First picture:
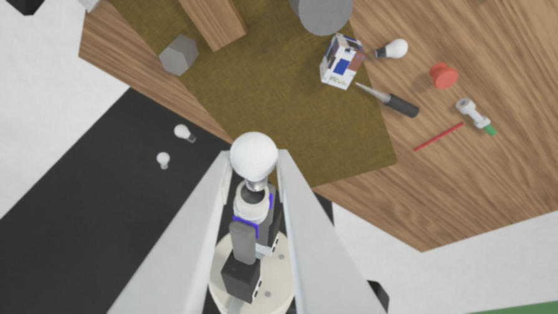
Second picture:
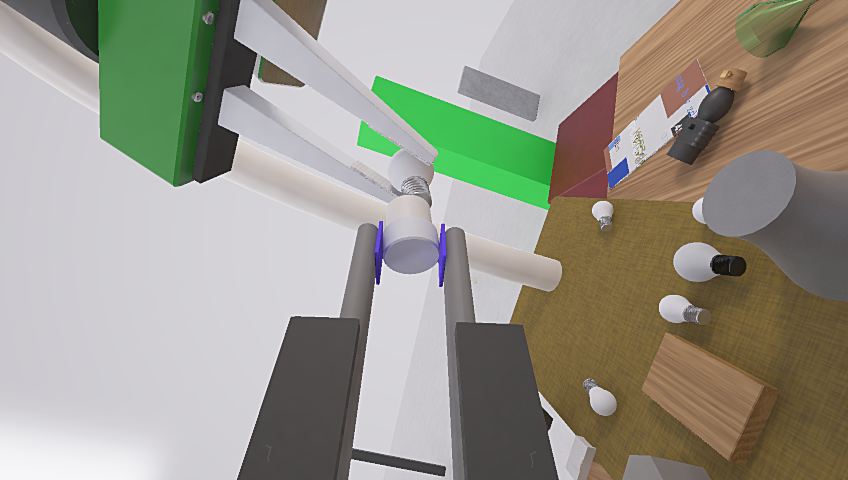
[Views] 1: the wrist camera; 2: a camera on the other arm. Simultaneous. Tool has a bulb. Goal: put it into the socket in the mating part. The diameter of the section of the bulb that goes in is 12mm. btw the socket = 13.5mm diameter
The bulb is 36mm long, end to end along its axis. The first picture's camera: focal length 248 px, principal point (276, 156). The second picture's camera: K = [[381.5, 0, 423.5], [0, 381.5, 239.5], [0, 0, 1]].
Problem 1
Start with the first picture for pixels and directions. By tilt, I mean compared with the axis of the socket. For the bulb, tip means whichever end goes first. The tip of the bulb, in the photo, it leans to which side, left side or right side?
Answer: right
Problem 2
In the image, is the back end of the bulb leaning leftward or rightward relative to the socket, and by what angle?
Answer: Leftward, 6°
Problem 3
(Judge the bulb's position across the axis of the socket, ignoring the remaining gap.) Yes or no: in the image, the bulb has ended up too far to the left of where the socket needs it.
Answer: No
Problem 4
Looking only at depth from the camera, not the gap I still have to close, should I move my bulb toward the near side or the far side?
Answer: Toward the near side.
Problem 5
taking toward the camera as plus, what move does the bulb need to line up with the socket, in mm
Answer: +4 mm
